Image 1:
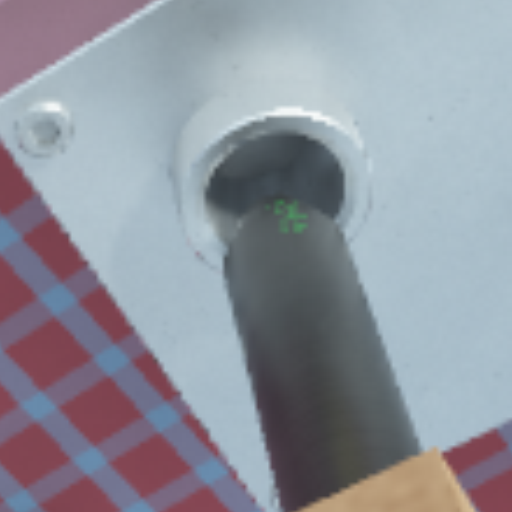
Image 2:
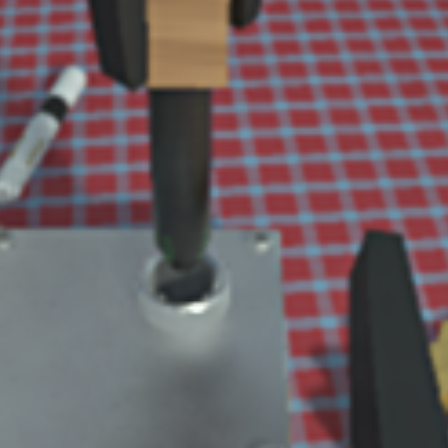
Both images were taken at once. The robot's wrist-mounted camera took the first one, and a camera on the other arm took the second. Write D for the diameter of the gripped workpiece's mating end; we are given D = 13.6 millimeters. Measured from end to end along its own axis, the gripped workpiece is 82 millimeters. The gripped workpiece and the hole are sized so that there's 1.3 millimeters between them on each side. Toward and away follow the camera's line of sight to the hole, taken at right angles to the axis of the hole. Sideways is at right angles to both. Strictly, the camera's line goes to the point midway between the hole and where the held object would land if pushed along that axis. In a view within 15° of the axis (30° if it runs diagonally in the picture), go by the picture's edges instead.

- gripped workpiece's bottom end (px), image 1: (273, 224)
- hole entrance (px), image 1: (276, 201)
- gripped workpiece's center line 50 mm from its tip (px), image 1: (358, 504)
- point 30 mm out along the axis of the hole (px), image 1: (322, 348)
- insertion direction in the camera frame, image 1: [0.00, -0.66, 0.75]
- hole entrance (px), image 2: (183, 274)
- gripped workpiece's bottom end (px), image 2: (182, 259)
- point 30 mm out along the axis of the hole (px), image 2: (181, 181)
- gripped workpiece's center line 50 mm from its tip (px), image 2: (179, 91)
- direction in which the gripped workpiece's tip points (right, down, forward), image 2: [0.01, 0.70, 0.72]
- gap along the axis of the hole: 0.004 m
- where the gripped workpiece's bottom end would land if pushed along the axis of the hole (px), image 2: (182, 271)
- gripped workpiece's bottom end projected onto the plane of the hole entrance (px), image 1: (268, 206)

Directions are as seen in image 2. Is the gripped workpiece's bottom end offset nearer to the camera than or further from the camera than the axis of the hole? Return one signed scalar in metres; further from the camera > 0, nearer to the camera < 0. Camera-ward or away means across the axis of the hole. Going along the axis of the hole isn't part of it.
0.001

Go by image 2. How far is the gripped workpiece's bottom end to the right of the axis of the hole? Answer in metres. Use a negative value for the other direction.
0.000

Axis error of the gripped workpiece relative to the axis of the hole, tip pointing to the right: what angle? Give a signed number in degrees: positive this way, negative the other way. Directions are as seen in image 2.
0

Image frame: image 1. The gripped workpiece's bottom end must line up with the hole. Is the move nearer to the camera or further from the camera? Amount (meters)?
0.000 m

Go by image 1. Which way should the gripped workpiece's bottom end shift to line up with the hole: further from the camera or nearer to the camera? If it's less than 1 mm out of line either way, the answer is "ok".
ok
